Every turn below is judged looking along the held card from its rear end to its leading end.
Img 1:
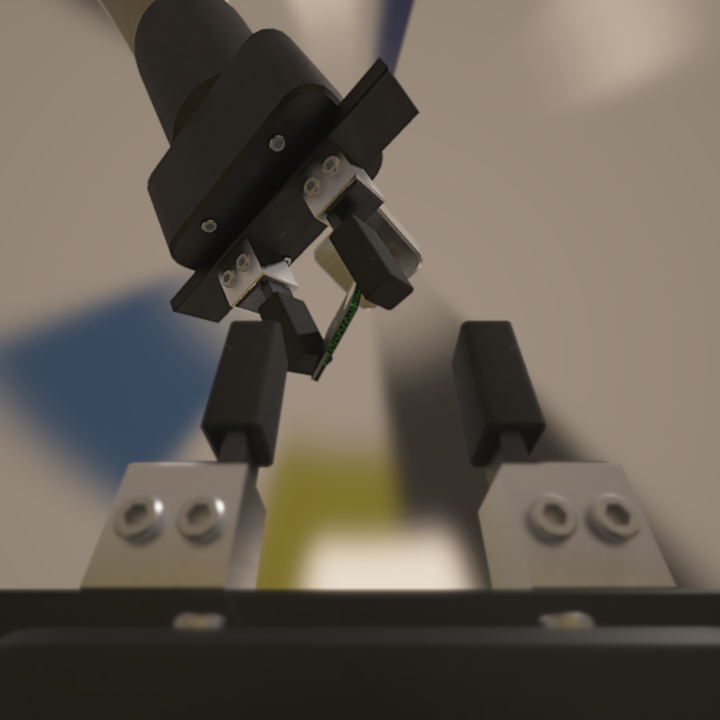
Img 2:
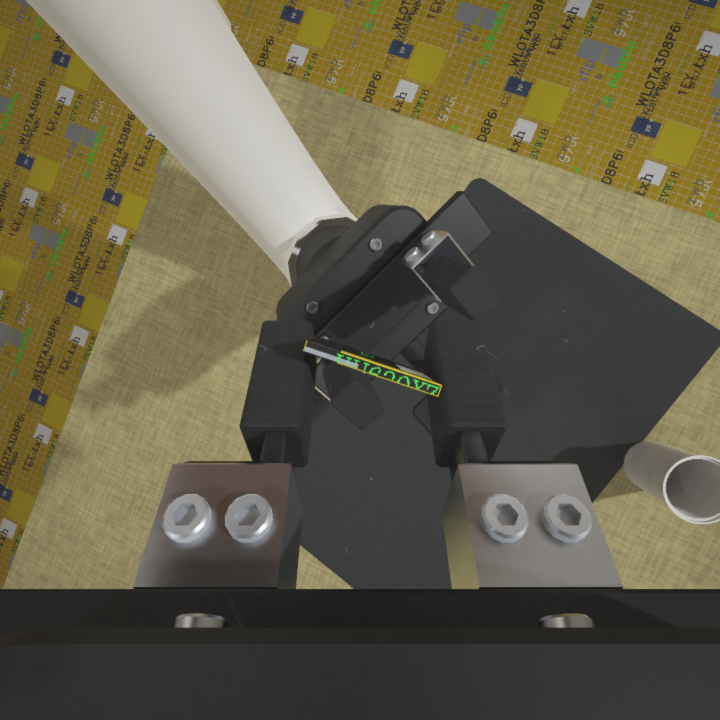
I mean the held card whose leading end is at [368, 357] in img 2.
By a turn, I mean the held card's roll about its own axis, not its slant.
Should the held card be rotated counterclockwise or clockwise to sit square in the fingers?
Counterclockwise
